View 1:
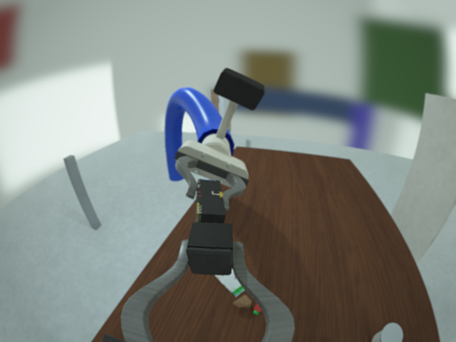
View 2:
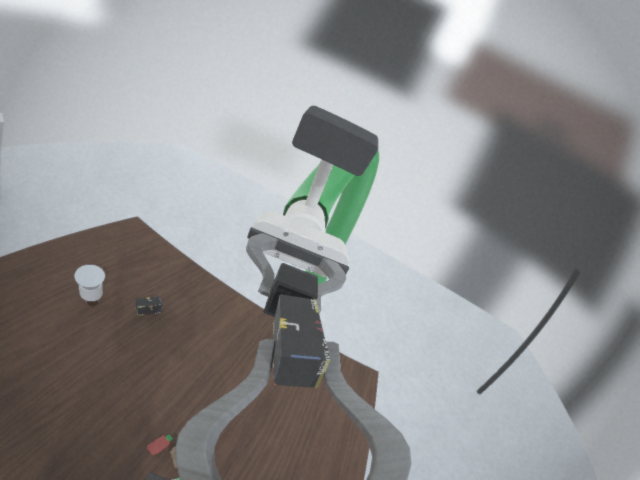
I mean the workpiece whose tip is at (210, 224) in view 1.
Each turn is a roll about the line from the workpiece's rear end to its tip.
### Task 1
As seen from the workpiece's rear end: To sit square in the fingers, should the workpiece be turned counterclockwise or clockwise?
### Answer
counterclockwise

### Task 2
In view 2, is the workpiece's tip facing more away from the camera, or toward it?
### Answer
away

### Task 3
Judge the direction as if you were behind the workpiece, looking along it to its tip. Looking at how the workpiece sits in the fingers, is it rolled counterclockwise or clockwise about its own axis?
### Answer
clockwise

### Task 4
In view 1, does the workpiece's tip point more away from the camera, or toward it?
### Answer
toward

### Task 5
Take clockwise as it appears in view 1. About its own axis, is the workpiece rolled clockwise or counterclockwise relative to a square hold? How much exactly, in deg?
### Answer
14° counterclockwise

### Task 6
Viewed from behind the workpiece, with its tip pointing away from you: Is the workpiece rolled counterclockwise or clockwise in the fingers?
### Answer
clockwise
